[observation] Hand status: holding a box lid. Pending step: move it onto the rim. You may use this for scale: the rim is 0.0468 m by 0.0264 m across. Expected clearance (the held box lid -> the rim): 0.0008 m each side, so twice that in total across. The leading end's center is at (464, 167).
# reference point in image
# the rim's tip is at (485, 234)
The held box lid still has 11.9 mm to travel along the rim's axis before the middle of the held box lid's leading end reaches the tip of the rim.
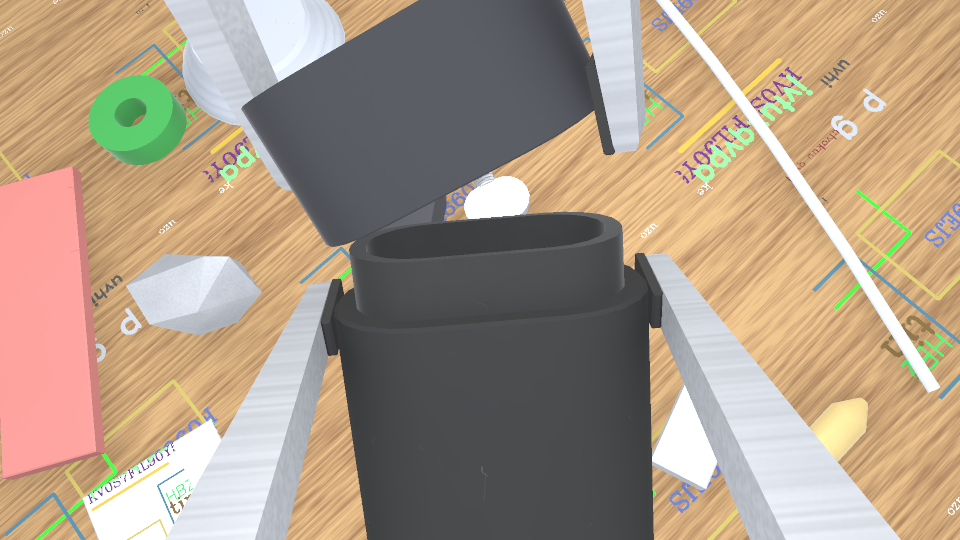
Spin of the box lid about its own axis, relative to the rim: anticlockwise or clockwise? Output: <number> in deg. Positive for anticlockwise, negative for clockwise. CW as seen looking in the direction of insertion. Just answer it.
-4
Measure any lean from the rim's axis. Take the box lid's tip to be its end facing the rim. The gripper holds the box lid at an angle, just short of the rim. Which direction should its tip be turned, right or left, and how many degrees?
Left, 24 degrees
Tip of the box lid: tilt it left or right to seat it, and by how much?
Left by 24°
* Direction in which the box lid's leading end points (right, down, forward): [0.48, 0.84, 0.26]
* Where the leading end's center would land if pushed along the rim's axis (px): (470, 236)
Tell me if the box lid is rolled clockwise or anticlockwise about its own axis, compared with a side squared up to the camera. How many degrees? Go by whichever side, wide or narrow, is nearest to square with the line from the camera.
9° clockwise
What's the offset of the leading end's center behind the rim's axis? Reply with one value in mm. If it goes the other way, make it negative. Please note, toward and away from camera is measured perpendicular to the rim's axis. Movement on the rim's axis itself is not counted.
+0.1
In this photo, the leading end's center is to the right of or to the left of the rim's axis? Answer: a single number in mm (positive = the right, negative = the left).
-2.6
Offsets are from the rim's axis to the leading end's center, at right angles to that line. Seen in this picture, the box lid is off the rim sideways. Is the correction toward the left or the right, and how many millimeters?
Toward the right, 2.6 mm
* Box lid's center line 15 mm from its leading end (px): (419, 87)
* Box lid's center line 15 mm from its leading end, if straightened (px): (455, 76)
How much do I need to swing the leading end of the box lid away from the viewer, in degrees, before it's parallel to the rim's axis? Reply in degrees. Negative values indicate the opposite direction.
0
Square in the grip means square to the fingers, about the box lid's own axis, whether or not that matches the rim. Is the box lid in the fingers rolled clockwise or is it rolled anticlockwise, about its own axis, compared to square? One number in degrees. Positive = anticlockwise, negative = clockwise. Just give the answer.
+20
